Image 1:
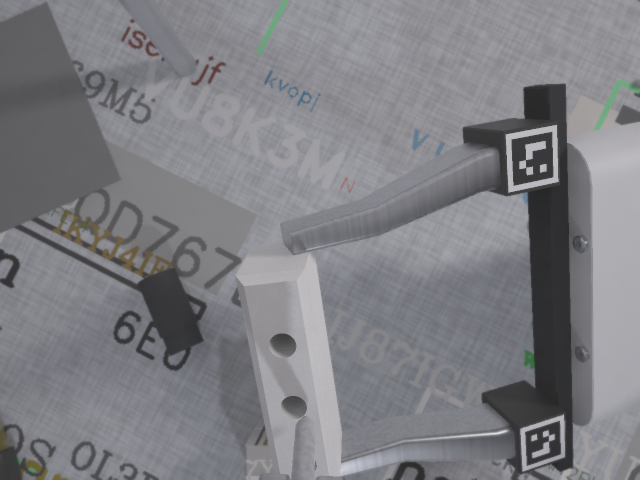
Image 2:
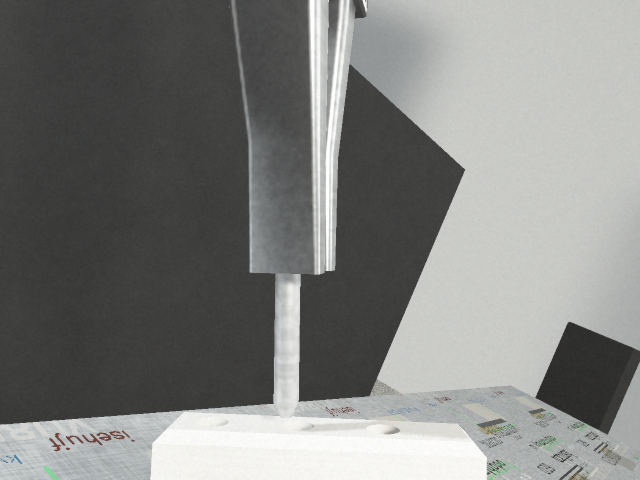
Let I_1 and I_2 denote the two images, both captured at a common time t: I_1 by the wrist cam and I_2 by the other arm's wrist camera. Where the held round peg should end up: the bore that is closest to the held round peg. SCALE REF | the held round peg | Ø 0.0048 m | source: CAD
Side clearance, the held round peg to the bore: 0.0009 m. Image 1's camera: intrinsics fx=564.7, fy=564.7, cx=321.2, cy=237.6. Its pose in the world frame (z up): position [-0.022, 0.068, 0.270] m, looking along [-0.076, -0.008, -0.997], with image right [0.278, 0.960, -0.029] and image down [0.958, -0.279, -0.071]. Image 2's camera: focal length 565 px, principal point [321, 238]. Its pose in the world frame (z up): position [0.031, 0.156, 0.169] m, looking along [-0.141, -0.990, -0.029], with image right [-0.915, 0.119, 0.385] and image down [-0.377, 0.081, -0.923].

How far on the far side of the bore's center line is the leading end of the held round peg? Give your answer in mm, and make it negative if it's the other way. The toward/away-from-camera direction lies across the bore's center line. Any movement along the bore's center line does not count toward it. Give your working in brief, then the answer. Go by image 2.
Image 2: leading end at [285, 416], bore at [297, 425]
Image 1: leading end at [305, 419], bore at [293, 407]
Let g be the gap along the axis, d the offset away from image 2's camera, and s the offset to the right in image 2
s ≈ -2.3 mm
In image 2 it looks 1.5 mm out along the axis: 0.96 g + 0.27 d = 1.5
In image 1 it looks 3.4 mm across the axis (right is positive): -0.94 d - 0.35 s = 3.4
Solving: g = 2.3 mm, d = -2.8 mm
Answer: -2.8
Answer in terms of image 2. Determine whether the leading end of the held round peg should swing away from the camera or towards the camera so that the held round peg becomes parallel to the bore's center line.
Towards
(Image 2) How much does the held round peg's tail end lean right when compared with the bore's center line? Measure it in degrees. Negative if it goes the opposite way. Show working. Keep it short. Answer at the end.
Leading end at [285, 416]
20 mm back along its center line: [287, 311]
If it were straight, that would be at [290, 311]
The difference has a component of 3.0 px left
At about 5.23 px/mm, that's 3.0 / 5.23 = 0.6 mm
Its tail end leans asin(0.6 / 20) = 2° that way, so its leading end points right
Answer: -2
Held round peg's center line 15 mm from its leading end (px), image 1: [303, 462]
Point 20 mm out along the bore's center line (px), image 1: [283, 462]
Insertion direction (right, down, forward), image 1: [0.05, -0.29, 0.96]
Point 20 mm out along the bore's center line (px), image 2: [301, 322]
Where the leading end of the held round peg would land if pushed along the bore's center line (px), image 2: [285, 429]
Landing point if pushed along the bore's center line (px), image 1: [306, 414]
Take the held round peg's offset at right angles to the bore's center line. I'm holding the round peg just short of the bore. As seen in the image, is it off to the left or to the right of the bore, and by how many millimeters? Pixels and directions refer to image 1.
To the right, 3.4 mm
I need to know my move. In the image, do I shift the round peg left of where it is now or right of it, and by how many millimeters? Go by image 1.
Left of it, 3.4 mm
